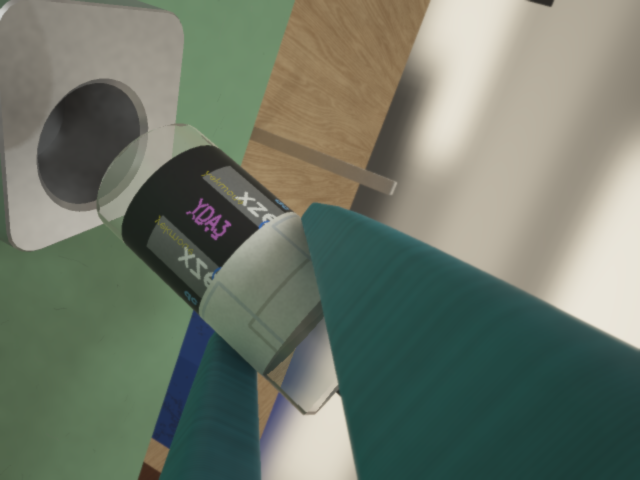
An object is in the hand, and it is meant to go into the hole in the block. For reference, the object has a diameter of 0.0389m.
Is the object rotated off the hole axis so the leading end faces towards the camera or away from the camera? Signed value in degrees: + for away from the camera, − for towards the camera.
-3
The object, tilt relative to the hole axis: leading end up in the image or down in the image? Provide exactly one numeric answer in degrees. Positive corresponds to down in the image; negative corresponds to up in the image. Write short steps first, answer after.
Leading end at [149, 174]
50 mm back along its center line: [270, 283]
If it were straight, that would be at [294, 239]
The difference has a component of 50.3 px down in the image
At about 3.62 px/mm, that's 50.3 / 3.62 = 13.9 mm
Its rear end leans asin(13.9 / 50) = 16° that way, so its leading end points up in the image
So: -16
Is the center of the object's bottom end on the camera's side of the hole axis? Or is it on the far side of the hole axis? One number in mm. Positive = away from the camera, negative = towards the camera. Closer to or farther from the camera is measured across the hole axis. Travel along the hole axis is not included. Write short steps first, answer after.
Leading end at [149, 174], hole at [99, 148]
Gap along the axis ≈ 26.2 mm
Pushed straight in, it lands at [84, 144]
Its miss has a component of 15.4 px towards the camera
Scale that way ≈ 2.38 px/mm
Offset = 15.4 / 2.38 = 6.5 mm
So: -6.5
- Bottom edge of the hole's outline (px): [73, 204]
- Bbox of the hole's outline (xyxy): [43, 85, 144, 205]
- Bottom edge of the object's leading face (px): [113, 218]
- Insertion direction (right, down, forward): [-0.88, -0.39, 0.25]
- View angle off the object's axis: 59°
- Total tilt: 16°
